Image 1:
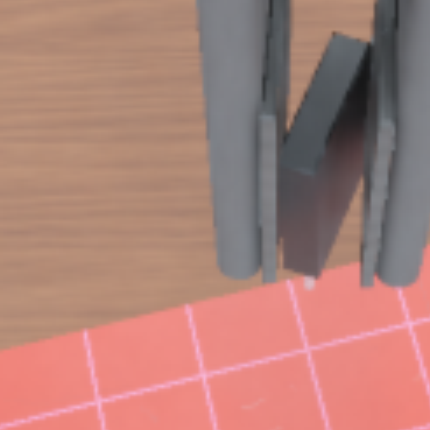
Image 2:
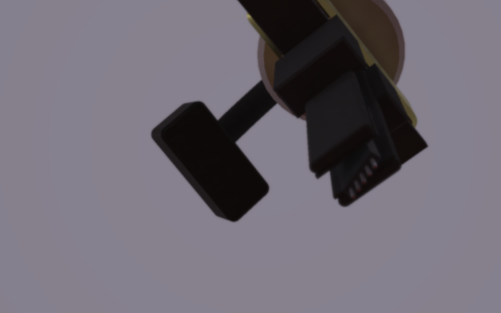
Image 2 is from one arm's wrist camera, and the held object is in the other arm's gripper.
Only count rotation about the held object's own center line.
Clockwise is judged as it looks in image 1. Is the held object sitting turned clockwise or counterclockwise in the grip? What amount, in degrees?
Clockwise, 18°

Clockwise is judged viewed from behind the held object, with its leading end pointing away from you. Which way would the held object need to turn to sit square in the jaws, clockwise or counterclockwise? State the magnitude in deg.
Counterclockwise, 18°
